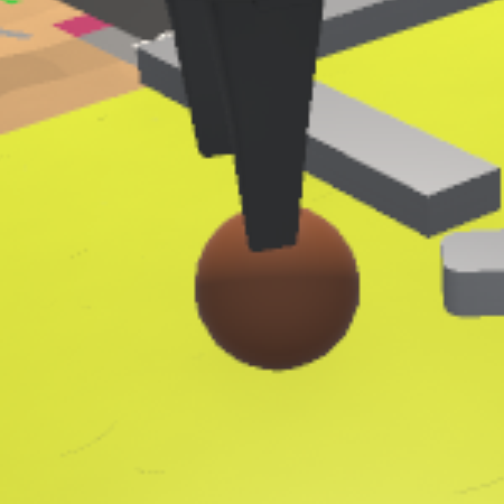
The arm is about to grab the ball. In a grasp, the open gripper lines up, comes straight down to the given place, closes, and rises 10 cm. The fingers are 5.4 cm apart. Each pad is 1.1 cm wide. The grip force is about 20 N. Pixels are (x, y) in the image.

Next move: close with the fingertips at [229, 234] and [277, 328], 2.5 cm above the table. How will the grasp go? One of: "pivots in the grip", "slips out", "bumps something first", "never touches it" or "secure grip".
secure grip
